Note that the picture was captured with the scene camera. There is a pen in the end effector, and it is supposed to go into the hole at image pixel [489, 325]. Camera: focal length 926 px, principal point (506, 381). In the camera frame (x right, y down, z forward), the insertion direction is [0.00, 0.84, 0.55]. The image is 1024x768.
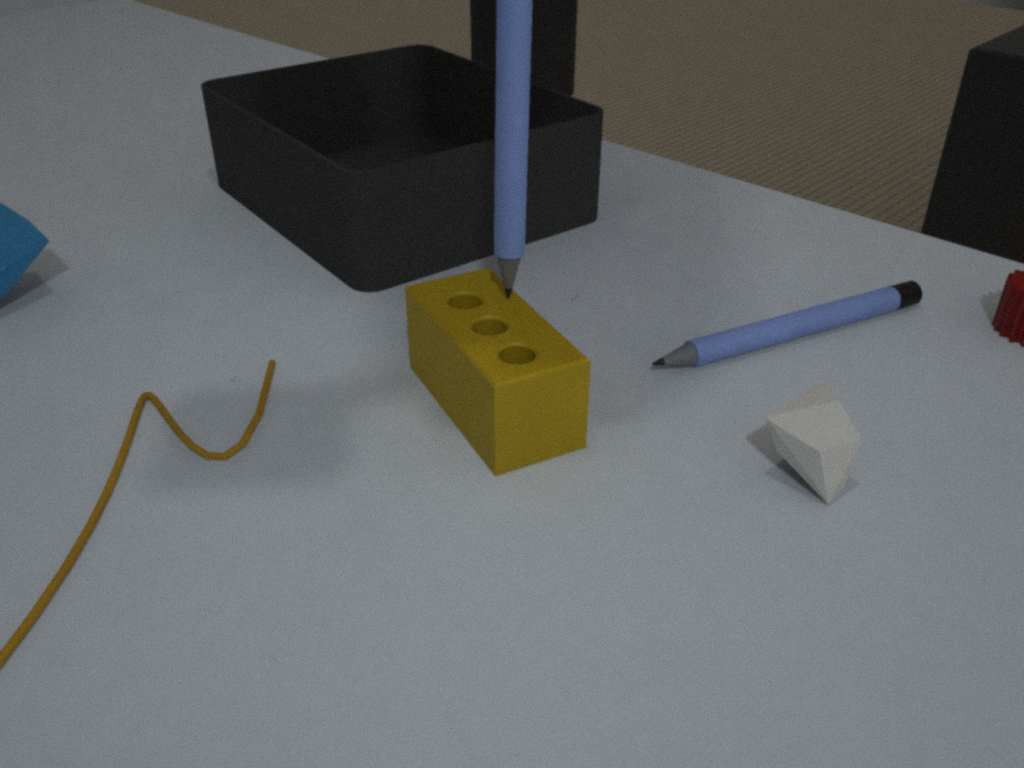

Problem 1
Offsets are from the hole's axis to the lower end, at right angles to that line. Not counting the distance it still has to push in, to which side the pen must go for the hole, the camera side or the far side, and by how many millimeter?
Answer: To the camera side, 16.7 mm.
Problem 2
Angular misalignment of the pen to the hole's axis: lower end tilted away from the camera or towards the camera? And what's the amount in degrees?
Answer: Towards, 0.6°
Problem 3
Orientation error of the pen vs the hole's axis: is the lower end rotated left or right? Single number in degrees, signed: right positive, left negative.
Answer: -1.1
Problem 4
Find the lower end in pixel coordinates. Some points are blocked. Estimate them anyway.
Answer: (508, 297)
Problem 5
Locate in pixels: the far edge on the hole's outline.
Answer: (489, 316)
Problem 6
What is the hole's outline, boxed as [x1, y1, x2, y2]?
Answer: [471, 316, 507, 334]
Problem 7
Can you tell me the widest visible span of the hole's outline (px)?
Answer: 35 px
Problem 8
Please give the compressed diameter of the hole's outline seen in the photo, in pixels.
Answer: 18 px
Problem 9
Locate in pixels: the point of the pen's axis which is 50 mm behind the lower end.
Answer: (511, 164)
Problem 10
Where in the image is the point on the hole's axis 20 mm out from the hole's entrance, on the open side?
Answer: (489, 273)
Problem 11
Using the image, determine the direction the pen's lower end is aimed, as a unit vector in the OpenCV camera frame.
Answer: [-0.02, 0.84, 0.54]
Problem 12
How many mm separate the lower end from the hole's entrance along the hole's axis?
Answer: 2.1 mm
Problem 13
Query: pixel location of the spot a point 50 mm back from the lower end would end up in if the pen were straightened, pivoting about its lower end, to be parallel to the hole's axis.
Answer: (508, 165)
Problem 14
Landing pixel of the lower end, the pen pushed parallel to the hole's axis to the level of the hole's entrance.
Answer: (508, 302)
